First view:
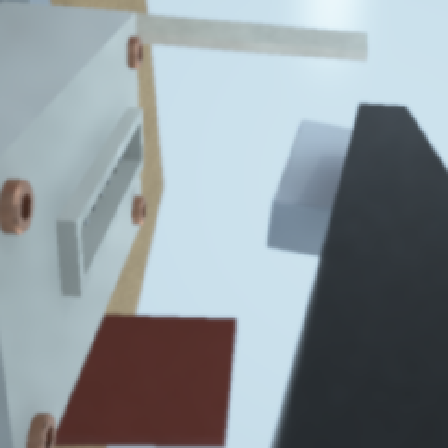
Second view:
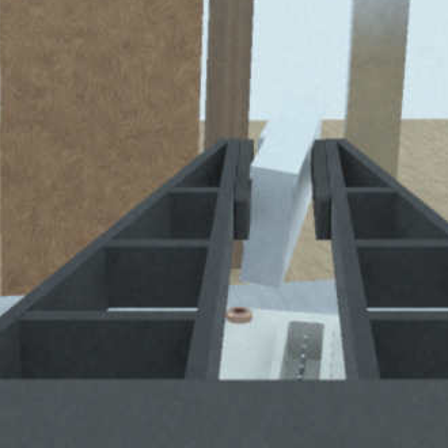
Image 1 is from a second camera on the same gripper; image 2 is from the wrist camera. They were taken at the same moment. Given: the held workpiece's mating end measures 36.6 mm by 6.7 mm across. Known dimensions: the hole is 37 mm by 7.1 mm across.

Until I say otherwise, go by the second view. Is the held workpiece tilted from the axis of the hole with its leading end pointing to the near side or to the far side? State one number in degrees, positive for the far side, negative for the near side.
+7
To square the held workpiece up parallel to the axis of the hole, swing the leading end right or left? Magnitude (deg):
5° right
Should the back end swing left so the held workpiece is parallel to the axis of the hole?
Yes
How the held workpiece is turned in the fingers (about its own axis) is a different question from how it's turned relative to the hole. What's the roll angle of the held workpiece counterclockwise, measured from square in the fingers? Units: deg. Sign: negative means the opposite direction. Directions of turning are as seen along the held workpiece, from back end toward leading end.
-9
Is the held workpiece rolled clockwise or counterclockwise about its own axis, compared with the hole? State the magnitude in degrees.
4° clockwise
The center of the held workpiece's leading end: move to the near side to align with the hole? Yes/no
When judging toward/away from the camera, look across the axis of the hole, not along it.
No
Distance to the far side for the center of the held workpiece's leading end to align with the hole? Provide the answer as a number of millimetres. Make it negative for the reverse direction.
+2.3
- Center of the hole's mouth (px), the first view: (116,188)
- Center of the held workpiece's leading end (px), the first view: (286,173)
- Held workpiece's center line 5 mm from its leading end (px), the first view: (320,179)
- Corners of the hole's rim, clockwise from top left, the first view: (140,121), (141,160), (84,277), (81,227)
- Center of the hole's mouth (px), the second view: (301,363)
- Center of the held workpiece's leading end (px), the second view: (278,237)
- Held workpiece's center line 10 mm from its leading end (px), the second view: (285,184)
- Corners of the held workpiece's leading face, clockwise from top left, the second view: (276,194), (310,200), (280,289), (238,281)
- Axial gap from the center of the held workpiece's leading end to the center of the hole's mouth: 24.5 mm
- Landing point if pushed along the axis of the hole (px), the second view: (271,367)
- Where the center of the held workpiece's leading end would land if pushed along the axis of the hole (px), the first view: (110,163)
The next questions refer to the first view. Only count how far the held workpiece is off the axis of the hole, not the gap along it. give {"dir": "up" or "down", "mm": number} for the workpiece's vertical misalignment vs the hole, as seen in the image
{"dir": "up", "mm": 3.5}
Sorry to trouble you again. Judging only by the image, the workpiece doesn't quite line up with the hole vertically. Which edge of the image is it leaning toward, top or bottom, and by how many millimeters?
Top, 3.5 mm
